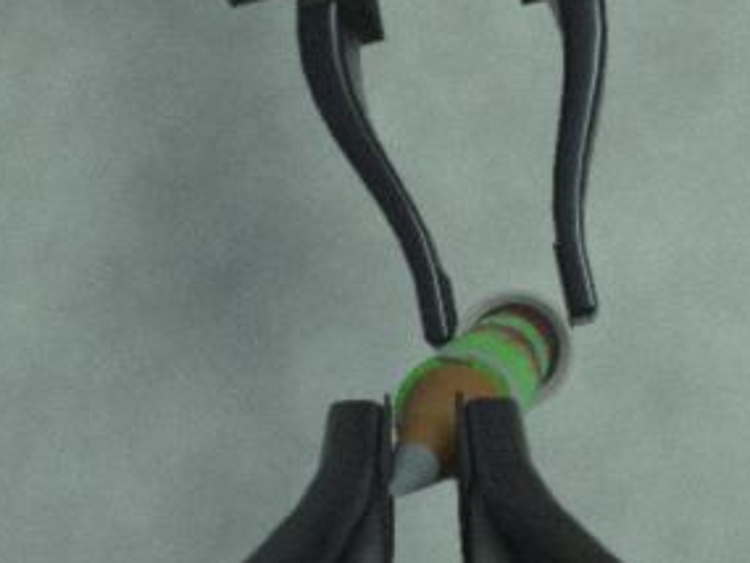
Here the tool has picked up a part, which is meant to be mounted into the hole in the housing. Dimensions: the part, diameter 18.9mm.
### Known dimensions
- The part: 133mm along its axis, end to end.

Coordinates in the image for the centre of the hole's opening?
(513, 349)
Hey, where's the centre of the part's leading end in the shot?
(509, 351)
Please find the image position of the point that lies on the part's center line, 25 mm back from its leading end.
(497, 365)
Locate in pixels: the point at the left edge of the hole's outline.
(466, 349)
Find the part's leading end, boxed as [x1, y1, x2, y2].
[472, 314, 546, 388]
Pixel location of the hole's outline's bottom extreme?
(513, 396)
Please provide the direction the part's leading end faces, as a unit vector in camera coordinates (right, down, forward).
[0.20, -0.04, 0.98]
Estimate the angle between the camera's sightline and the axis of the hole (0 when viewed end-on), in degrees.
3.8
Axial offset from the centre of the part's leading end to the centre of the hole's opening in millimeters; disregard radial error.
Can't tell exactly from nearly end-on: about 0 to 12 mm. A side view would help.
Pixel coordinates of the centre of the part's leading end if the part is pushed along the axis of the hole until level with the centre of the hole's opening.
(510, 349)
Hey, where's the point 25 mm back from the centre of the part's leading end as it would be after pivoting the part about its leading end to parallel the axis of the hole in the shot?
(503, 358)
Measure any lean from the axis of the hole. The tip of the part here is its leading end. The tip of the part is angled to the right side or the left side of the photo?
It is angled to the right side.
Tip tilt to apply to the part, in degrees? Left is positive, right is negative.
+2.7°
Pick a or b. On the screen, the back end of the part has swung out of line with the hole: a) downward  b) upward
a
